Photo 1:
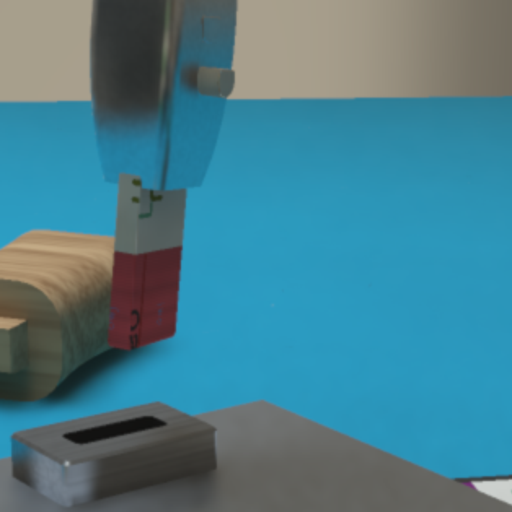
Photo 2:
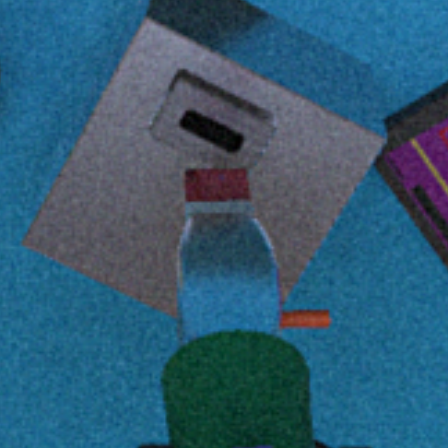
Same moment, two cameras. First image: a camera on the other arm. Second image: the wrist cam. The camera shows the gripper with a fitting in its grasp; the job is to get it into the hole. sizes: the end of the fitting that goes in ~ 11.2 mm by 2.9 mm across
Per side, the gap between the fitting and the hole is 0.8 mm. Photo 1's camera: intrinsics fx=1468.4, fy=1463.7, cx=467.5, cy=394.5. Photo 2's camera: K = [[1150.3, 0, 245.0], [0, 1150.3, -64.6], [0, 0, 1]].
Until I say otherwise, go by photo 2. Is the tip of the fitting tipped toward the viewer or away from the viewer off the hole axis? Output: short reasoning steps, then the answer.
If it were straight, the fitting would be seen about 28° from end-on
It's seen about 30° from end-on
Its tail end leans 30 - 28 = 2° away from the viewer, so its tip points toward the viewer
Answer: toward
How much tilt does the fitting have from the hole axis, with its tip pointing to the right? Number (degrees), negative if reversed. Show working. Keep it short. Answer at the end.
Tip at [215, 175]
50 mm back along its center line: [233, 358]
If it were straight, that would be at [200, 345]
The difference has a component of 33.8 px to the right
At about 7.2 px/mm, that's 33.8 / 7.2 = 4.7 mm
Its tail end leans asin(4.7 / 50) = 5° that way, so its tip points to the left
Answer: -5
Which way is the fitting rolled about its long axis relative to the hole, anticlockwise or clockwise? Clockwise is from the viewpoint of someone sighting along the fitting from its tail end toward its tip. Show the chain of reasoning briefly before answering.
Across its tip, its midline runs from [185, 175] to [244, 174]
Matched to the hole, that would run from [189, 163] to [241, 186]
So it's rolled about 27° anticlockwise
Answer: anticlockwise
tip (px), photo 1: [142, 341]
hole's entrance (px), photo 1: [115, 429]
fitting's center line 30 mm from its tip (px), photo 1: [161, 86]
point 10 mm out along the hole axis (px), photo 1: [114, 351]
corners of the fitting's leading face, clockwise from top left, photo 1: [108, 345], [154, 332], [174, 336], [129, 350]
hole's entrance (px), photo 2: [211, 131]
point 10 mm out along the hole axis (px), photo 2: [209, 155]
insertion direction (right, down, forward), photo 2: [0.01, -0.27, 0.96]
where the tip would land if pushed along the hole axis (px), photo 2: [217, 146]
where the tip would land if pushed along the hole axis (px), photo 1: [143, 430]
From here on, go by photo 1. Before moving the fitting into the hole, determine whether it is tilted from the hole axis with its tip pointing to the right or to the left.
left
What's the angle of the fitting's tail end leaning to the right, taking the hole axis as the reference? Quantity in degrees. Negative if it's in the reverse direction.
5
